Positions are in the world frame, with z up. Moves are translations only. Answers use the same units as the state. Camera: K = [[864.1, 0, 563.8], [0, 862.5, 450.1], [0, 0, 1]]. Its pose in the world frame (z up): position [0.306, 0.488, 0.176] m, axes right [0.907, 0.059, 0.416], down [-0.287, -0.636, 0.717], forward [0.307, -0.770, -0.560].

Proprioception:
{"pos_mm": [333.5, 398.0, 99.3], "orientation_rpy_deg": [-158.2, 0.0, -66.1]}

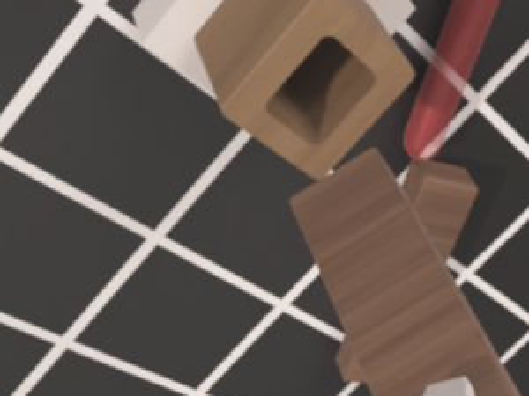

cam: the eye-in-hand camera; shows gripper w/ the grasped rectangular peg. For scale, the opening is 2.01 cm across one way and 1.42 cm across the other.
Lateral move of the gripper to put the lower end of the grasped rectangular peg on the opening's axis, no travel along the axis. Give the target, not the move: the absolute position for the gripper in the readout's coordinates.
[338.0, 398.7, 99.3]

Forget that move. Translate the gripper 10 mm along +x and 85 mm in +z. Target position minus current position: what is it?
[10.0, 0.0, 85.0]

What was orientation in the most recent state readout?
[-158.2, 0.0, -66.1]
